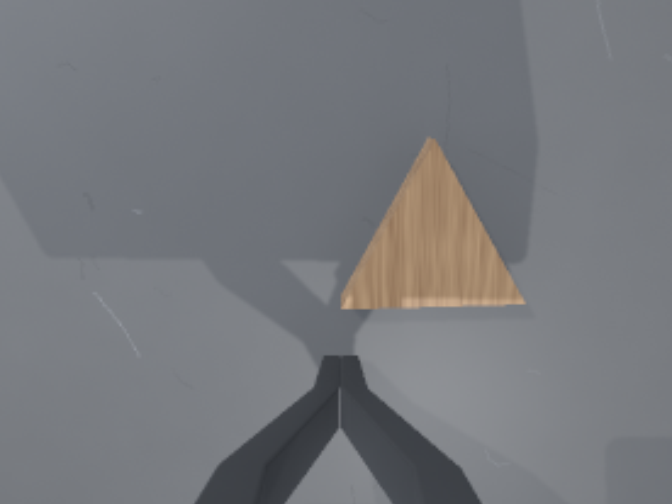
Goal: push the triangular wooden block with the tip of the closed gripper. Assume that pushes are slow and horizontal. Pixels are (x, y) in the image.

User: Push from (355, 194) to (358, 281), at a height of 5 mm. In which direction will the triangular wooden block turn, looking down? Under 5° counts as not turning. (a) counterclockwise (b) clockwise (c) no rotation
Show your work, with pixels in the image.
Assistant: In the image, it goes mostly down.
The center of mass is at (430, 248).
The push's line passes left of the center of mass.
Pushing down, left of the center of mass, turns it counterclockwise.
Answer: a
